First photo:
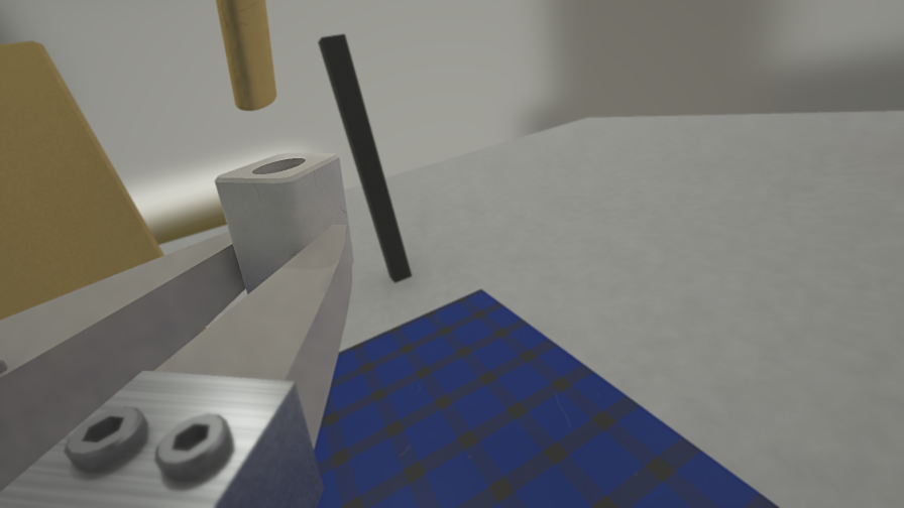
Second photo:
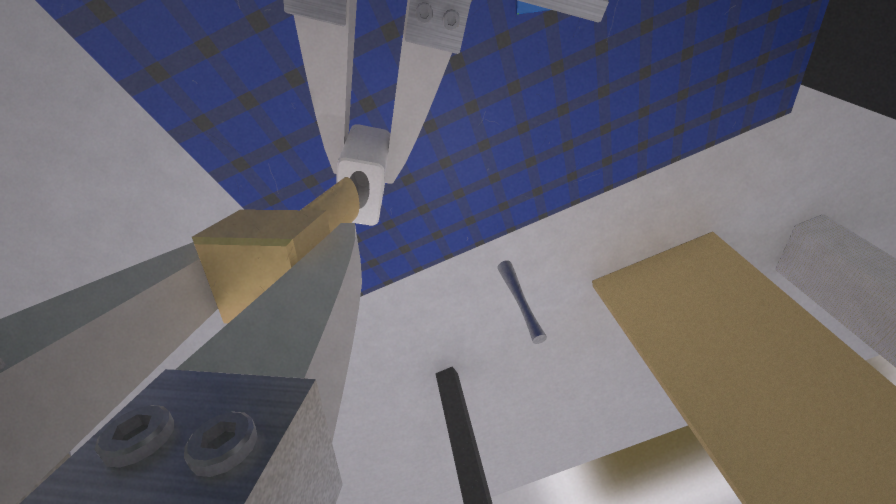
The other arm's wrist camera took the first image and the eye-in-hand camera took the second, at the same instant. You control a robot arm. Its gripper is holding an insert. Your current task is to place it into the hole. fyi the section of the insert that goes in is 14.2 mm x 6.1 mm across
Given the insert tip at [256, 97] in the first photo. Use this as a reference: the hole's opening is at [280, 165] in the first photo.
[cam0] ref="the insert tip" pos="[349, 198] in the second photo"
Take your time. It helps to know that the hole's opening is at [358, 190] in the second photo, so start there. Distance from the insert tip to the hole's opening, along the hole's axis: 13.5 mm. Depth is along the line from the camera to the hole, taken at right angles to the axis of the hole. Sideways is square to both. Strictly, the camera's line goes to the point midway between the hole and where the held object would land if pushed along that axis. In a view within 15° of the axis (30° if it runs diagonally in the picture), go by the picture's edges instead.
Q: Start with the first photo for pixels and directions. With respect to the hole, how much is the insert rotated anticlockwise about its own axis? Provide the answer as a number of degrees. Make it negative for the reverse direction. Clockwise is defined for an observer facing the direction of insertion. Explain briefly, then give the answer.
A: Across its leading end, its midline runs from [238, 95] to [274, 99]
Matched to the hole, that would run from [240, 94] to [273, 101]
So it's rolled about 15° anticlockwise
Answer: 15
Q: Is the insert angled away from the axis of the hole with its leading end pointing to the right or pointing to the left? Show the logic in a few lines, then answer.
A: Leading end at [256, 97]
10 mm back along its center line: [247, 36]
If it were straight, that would be at [242, 34]
The difference has a component of 4.5 px to the right
At about 6.58 px/mm, that's 4.5 / 6.58 = 0.7 mm
Its tail end leans asin(0.7 / 10) = 4° that way, so its leading end points to the left
Answer: Left
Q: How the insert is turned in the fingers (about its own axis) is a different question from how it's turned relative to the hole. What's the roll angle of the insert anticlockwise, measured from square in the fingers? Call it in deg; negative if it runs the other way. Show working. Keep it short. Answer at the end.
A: Across its leading end, its midline runs from [238, 95] to [274, 99]
Square in the fingers, that would run from [238, 95] to [274, 99]
So it's rolled about 0°
Answer: 0
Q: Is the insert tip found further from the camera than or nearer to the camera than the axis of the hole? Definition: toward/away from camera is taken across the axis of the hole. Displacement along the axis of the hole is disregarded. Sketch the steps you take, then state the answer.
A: The first photo: leading end at [256, 97], hole at [280, 165]
The second photo: leading end at [349, 198], hole at [358, 190]
Let g be the gap along the axis, d the offset away from the first photo's camera, and s the offset to the right in the first photo
s ≈ -1.6 mm
In the first photo it looks 12.4 mm out along the axis: 0.98 g + 0.19 d = 12.4
In the second photo it looks -1.9 mm across the axis (right is positive): 0.65 d - 0.76 s = -1.9
Solving: g = 13.6 mm, d = -4.8 mm
Answer: Nearer
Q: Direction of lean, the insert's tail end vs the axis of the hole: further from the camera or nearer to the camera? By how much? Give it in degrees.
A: 16 deg nearer
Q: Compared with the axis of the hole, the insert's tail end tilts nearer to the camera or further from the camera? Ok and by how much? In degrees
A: 16 deg nearer
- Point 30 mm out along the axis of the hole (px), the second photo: [343, 244]
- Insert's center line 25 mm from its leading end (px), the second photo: [315, 229]
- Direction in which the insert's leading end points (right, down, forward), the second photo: [0.11, -0.45, 0.89]
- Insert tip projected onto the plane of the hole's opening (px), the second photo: [355, 177]
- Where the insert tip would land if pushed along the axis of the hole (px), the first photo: [273, 171]
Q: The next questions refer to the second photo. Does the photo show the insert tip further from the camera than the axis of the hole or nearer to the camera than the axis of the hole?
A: Nearer
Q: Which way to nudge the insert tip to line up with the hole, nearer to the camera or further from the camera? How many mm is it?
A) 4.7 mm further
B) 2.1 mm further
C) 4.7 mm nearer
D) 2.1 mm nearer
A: A
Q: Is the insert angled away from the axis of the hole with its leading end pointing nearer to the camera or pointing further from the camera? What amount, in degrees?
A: 10 deg further
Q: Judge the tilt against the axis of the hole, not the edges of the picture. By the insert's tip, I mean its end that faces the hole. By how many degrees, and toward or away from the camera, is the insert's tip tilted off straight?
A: 10 degrees, away from the camera.
